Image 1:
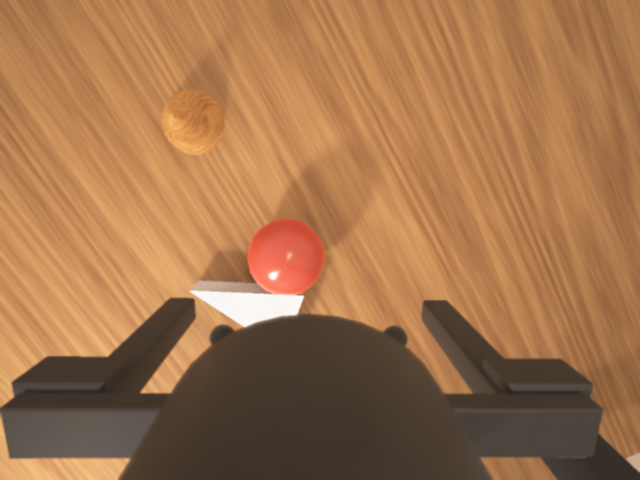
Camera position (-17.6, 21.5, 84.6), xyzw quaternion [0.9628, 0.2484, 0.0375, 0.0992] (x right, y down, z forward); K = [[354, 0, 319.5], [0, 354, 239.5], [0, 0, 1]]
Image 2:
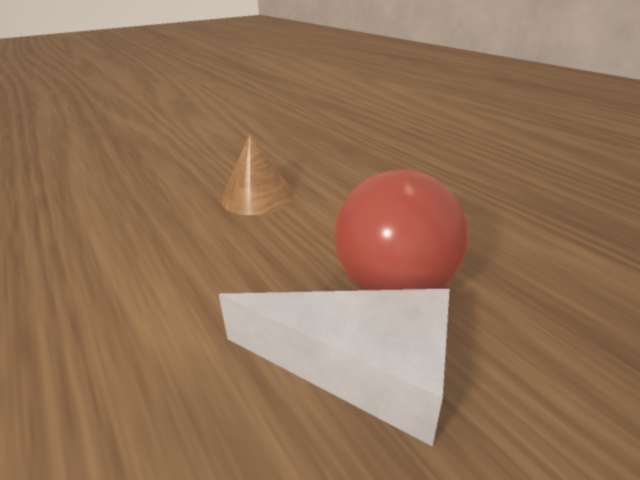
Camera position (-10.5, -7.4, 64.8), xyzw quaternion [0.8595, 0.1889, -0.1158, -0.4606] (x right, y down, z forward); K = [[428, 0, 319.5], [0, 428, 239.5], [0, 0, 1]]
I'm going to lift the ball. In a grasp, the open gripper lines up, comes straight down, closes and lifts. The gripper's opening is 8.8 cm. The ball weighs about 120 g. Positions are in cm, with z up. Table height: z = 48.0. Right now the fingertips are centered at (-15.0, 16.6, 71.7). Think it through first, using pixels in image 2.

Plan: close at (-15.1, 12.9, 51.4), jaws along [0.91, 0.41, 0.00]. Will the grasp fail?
Open fingertips: (329, 238) and (485, 237)
Their height above the table: 3.4 cm
Way in: clear.
The fingers overlap it by 3.9 cm from their tips.
Width at the pads: 7.2 cm
Once gripped, the pads press on it head-on.
Weight: about 120 g
Center of mass: (399, 236), 0.1 cm horizontally from the middle of where it's gripped
The pads can hold that.
Answer: No.
